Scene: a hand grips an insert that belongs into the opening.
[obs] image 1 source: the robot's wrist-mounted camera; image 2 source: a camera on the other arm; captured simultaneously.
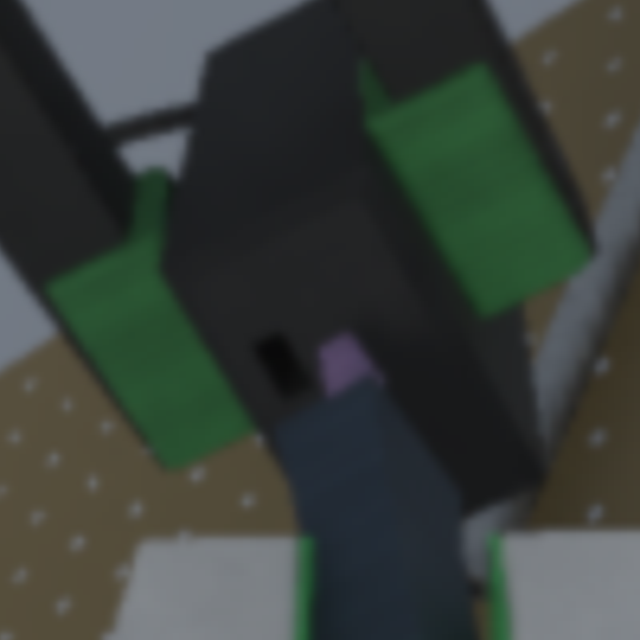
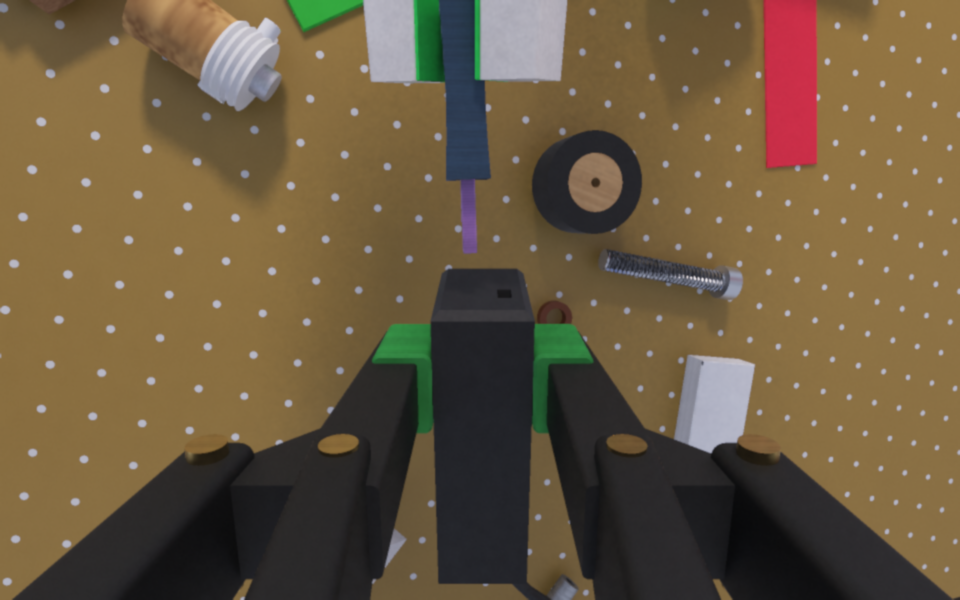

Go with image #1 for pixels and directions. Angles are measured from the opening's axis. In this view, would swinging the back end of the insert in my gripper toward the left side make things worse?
No
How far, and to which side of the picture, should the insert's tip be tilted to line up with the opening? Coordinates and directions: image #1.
6° to the right
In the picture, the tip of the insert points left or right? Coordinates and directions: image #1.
left
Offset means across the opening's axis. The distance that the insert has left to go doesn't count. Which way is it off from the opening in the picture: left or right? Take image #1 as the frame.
Right
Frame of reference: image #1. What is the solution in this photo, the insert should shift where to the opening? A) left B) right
A
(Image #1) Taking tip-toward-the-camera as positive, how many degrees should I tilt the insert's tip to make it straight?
-6 degrees
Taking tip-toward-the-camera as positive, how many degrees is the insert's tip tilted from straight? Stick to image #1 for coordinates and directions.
6 degrees
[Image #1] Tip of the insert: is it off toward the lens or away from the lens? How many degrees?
Toward the lens, 6°
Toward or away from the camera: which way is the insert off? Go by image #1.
Toward the camera
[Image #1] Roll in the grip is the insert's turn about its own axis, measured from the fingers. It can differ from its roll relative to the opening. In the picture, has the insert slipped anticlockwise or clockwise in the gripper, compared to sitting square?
anticlockwise
